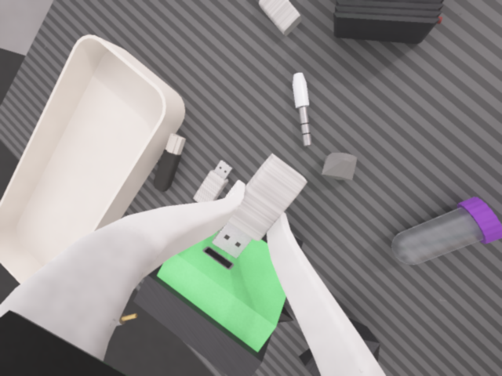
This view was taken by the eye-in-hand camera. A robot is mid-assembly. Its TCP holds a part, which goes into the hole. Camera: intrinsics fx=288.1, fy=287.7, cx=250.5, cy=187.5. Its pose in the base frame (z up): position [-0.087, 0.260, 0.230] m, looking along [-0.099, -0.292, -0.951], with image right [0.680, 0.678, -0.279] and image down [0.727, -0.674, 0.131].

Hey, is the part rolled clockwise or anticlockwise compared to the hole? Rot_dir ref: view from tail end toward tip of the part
Anticlockwise
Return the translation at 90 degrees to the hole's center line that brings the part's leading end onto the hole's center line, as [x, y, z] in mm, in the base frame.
[-1.0, -0.2, -4.9]
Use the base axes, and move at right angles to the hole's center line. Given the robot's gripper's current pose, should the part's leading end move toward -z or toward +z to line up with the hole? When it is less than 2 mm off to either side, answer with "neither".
-z
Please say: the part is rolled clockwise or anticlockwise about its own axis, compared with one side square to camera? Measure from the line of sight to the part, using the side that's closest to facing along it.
Anticlockwise
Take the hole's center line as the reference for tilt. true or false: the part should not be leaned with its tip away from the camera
false
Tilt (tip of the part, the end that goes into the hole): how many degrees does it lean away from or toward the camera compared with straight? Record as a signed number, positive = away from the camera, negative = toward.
-2°
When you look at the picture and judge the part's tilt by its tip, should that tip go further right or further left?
The tip should go further right.
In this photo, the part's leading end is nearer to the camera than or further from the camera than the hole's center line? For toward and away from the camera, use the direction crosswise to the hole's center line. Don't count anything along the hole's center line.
Nearer
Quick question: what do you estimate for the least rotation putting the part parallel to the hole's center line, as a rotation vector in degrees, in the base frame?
[3, 1, 7]
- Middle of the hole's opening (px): [218, 257]
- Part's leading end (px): [224, 248]
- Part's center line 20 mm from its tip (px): [254, 211]
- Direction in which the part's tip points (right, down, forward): [-0.60, 0.77, 0.22]
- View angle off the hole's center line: 60°
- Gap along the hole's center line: 7.8 mm
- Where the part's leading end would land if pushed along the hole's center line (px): [215, 263]
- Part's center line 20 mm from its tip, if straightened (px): [248, 208]
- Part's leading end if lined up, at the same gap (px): [226, 243]
